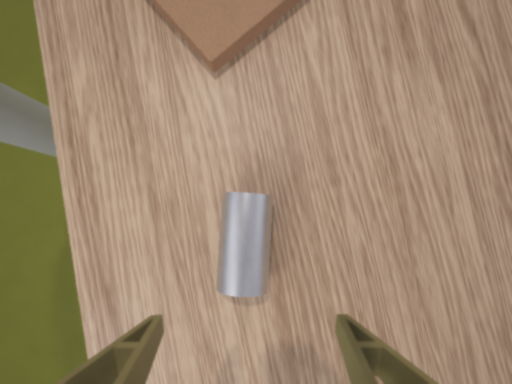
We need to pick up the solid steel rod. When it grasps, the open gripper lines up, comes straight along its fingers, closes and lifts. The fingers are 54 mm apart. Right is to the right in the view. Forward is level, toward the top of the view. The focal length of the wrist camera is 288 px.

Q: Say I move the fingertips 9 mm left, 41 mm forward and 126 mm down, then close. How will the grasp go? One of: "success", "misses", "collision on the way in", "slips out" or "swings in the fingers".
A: slips out

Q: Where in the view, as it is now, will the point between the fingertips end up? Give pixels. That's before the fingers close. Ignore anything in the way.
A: (243, 203)
